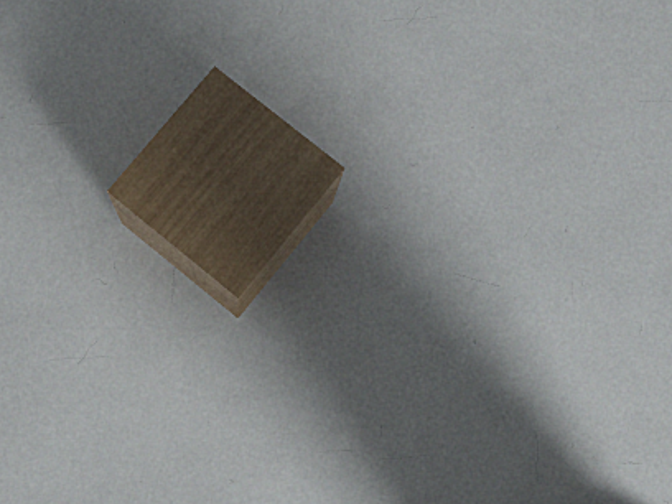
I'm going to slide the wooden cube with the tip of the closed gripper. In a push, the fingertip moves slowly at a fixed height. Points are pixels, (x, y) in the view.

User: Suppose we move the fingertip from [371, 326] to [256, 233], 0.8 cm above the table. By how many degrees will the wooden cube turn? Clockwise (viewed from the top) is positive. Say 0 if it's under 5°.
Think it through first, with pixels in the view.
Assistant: In the view, it goes mostly left.
The center of mass is at [226, 197]. Projected to the push's height, it's at [227, 208].
The push's line passes through the center of mass.
Pushing left, through the center of mass, slides it with almost no turn.
Answer: 0
